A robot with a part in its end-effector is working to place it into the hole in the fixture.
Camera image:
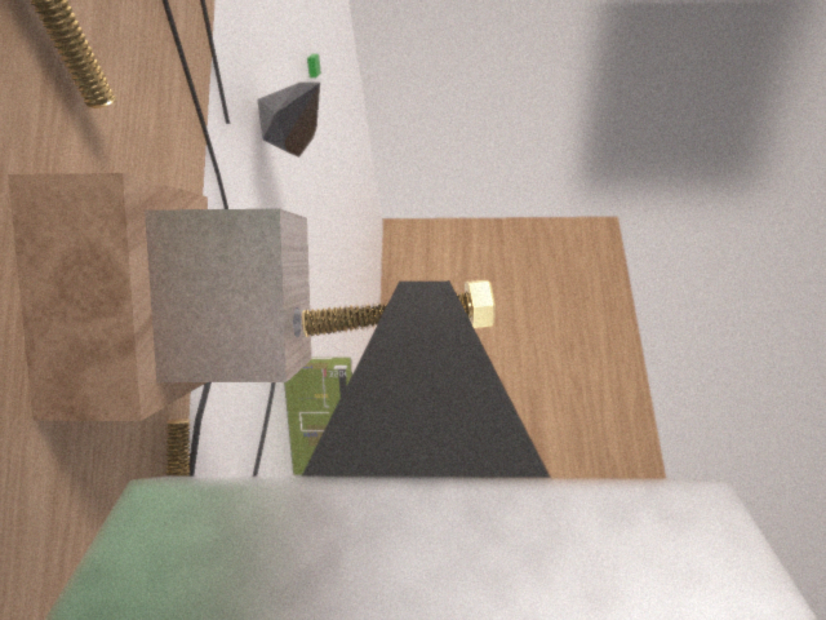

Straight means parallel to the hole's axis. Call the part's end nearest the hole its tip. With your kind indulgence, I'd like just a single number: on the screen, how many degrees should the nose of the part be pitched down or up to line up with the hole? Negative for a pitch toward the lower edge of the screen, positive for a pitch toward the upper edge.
+6°
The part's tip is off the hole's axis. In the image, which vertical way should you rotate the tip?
Up
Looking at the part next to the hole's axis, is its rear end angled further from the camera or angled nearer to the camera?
further
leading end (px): (304, 323)
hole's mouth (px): (297, 322)
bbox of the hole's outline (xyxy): [293, 307, 301, 337]
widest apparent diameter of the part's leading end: 27 px
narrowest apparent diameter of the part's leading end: 5 px
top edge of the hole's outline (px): (297, 307)
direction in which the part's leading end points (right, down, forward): [-0.99, 0.12, -0.05]
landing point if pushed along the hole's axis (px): (297, 323)
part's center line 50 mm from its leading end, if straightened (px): (484, 323)
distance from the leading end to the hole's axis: 0.5 mm
